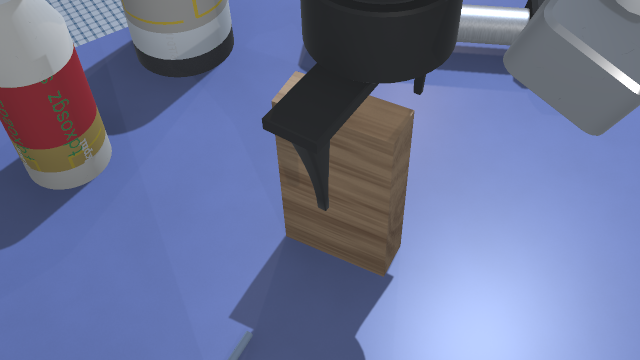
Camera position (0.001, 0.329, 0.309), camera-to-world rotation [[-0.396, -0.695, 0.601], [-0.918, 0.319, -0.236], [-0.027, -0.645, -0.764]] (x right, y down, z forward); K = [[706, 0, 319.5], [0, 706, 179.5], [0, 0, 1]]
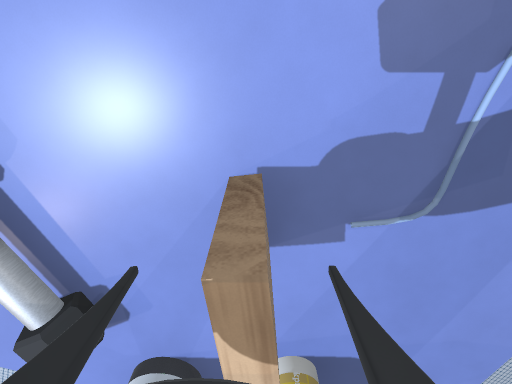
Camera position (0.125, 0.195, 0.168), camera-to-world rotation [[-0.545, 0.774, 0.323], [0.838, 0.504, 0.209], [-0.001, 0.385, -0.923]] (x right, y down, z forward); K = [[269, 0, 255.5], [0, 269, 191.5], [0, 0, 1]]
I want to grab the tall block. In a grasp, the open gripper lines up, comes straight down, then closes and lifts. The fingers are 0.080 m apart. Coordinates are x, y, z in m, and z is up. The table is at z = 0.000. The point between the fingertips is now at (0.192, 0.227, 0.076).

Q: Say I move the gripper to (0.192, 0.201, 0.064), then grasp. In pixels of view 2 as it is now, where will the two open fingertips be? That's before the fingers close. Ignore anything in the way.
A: (94, 224) and (274, 223)

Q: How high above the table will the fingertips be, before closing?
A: 0.064 m

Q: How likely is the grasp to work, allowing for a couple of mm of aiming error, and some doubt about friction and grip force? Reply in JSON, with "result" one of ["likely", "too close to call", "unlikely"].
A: {"result": "unlikely"}

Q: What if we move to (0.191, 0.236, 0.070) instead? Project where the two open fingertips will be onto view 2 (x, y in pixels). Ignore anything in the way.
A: (162, 266) and (340, 266)

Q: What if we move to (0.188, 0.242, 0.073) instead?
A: (176, 273) and (357, 273)
